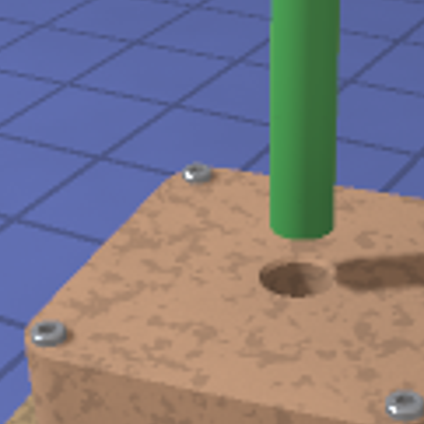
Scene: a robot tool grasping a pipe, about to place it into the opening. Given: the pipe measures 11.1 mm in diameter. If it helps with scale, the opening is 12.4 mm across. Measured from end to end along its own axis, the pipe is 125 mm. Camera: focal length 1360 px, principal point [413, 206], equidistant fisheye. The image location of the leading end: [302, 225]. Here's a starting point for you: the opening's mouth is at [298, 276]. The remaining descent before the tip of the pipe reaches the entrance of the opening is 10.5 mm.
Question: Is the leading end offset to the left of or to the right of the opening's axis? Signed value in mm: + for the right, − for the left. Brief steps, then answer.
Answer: Leading end at [302, 225], opening at [298, 276]
Gap along the axis ≈ 10.5 mm
Pushed straight in, it lands at [302, 277]
Its miss has a component of 4.1 px to the right
Scale that way ≈ 5.69 px/mm
Offset = 4.1 / 5.69 = 0.7 mm
Answer: +0.7
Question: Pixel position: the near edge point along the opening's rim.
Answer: [298, 294]
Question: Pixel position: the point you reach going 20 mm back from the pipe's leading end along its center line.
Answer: [303, 118]
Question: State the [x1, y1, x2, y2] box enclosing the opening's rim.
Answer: [263, 258, 333, 294]
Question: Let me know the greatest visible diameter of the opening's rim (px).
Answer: 70 px
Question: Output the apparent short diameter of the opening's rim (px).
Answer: 36 px
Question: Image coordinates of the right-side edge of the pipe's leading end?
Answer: [334, 225]
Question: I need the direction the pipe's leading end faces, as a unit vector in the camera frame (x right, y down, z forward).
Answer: [-0.05, 0.89, 0.45]
